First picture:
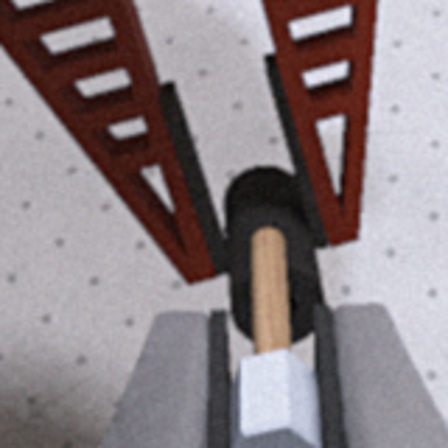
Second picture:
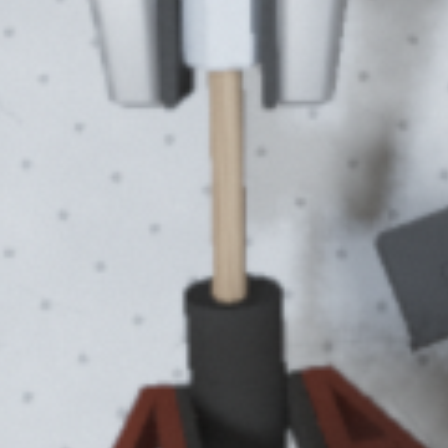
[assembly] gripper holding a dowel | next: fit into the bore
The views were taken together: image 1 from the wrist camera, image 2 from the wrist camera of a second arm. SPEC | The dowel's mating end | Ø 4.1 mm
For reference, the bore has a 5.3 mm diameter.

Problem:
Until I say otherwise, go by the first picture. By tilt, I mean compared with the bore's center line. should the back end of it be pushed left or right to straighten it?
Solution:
right
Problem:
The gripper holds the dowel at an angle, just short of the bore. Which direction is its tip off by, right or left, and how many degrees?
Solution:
Right, 3 degrees
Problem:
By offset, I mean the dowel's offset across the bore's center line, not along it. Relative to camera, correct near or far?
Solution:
Far
